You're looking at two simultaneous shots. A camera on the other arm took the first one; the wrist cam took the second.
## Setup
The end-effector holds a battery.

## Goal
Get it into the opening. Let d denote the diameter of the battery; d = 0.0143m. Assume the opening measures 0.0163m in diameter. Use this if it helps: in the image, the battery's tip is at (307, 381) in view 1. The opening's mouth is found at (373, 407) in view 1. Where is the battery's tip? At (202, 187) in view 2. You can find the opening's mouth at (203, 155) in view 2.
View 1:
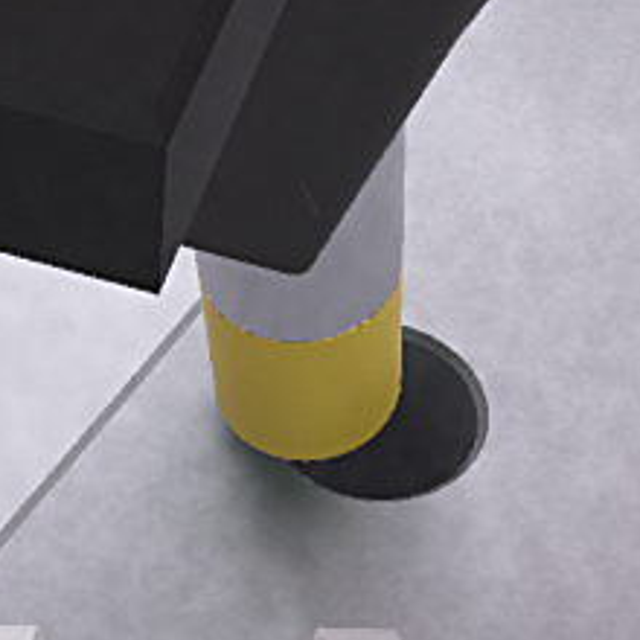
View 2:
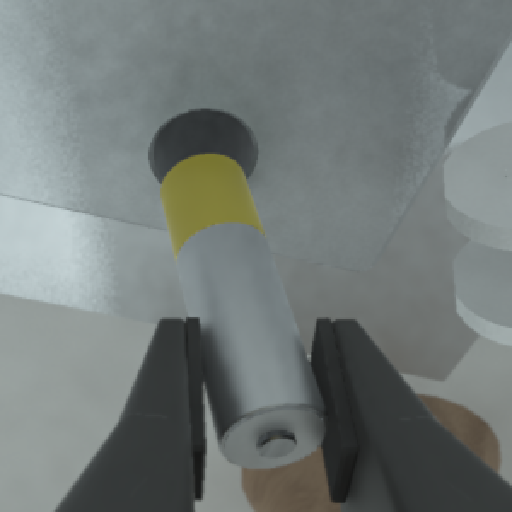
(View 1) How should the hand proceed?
Tilt the battery's tail end 5° to the right and 8° further from the camera, pivoting on its tip. Shift the battery 5 mm to the right and 1 mm nearer to the camera. Then push it straight in.
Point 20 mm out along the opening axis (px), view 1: (402, 229)
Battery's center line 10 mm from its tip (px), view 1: (302, 310)
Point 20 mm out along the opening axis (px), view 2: (208, 233)
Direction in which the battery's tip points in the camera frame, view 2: [-0.12, -0.72, 0.69]
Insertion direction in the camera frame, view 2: [0.03, -0.68, 0.73]
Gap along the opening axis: 1 mm
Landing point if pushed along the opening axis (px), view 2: (202, 182)
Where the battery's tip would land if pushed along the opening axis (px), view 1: (306, 391)
